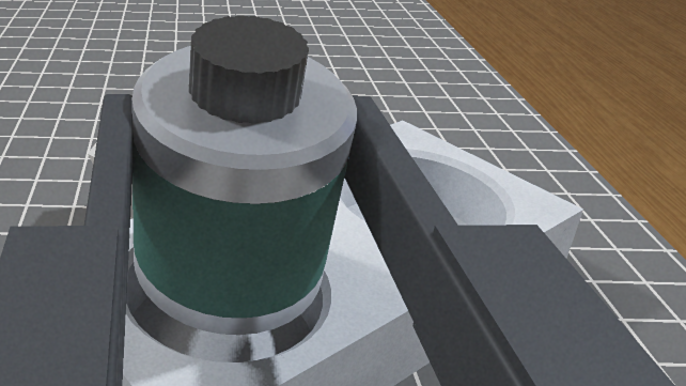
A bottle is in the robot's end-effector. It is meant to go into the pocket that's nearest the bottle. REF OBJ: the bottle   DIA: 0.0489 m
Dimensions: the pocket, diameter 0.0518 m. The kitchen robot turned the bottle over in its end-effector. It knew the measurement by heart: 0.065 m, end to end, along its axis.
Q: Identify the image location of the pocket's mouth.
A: [223, 280]
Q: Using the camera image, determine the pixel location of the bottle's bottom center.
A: [227, 261]
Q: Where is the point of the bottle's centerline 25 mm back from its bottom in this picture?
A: [234, 189]
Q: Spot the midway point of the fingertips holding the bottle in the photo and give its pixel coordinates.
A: [235, 125]
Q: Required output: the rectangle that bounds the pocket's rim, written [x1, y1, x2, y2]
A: [125, 222, 322, 355]
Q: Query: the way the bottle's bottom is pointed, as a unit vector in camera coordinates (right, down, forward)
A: [-0.03, 0.82, 0.57]
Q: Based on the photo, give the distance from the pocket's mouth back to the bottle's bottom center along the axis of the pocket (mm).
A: 4
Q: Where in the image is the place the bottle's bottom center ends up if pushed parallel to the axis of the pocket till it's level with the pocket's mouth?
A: [226, 275]
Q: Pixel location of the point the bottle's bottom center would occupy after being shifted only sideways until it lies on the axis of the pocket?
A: [224, 266]
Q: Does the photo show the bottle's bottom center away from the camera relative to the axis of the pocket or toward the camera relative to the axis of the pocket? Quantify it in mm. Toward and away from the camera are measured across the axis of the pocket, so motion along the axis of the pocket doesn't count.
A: 2 mm away
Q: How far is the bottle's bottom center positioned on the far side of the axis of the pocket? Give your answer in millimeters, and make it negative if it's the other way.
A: 2
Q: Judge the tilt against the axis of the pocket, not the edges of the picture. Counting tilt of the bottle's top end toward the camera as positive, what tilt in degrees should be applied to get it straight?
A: -8°
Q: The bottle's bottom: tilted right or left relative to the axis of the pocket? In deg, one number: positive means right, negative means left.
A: -1
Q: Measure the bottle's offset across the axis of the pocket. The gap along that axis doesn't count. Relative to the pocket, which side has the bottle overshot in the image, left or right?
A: Right
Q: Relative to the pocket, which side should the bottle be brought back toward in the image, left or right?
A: Left
